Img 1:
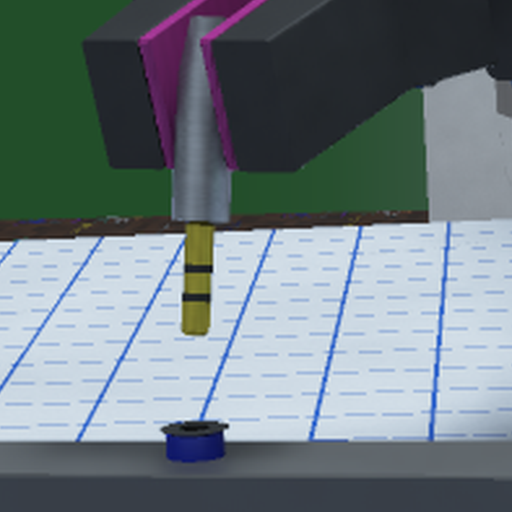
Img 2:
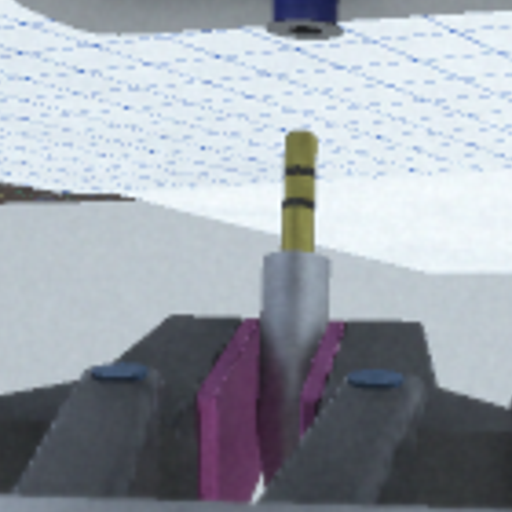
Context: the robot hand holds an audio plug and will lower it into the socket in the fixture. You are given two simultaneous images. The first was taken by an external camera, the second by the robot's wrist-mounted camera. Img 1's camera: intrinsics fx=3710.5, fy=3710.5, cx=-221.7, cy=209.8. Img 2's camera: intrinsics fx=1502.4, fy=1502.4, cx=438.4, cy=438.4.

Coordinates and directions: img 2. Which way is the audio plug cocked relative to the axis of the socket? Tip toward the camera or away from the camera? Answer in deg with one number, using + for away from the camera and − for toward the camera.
10

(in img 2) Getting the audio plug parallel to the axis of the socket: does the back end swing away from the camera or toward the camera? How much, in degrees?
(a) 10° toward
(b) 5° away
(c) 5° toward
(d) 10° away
d

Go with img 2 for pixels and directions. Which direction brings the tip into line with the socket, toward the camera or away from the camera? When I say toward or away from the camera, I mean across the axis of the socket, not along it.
Away

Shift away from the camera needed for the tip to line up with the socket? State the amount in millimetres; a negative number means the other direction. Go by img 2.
1.3
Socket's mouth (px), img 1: (194, 428)
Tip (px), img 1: (195, 335)
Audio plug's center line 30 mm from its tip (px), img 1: (206, 90)
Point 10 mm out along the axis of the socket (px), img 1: (189, 347)
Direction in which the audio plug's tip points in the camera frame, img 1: [-0.05, 1.00, 0.00]
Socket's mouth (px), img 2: (305, 30)
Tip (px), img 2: (301, 133)
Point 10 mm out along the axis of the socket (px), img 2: (302, 123)
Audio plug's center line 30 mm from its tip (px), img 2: (291, 410)
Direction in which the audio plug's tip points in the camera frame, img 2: [0.02, -0.99, 0.16]
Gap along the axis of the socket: 11.2 mm
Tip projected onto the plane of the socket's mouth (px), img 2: (304, 27)
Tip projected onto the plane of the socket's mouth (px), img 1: (200, 426)

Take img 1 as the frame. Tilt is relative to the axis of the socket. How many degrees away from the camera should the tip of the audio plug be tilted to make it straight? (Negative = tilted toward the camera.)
9°

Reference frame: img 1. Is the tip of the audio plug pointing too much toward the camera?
Yes
